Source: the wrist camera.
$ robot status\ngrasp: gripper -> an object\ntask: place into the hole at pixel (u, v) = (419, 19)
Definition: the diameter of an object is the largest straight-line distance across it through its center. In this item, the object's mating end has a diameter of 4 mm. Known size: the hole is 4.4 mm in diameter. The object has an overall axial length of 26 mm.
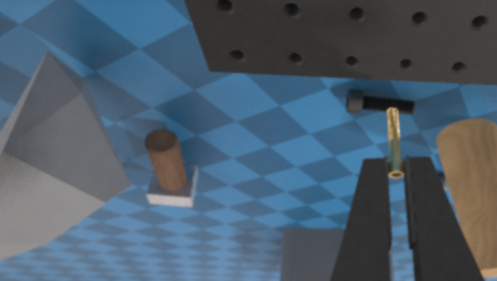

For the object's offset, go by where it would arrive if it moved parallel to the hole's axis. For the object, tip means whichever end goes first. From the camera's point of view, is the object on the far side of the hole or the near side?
The far side

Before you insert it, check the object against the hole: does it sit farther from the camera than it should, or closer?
Farther

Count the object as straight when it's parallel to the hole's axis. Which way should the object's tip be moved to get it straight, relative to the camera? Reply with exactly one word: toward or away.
away

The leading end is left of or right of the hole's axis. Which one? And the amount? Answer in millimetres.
left, 11.9 mm

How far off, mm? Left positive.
11.9 mm
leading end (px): (392, 110)
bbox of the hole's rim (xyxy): [411, 13, 426, 25]
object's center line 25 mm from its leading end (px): (396, 173)
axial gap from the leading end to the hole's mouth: 11.8 mm
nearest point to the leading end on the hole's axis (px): (423, 47)
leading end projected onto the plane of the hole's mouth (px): (390, 85)
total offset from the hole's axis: 29.9 mm
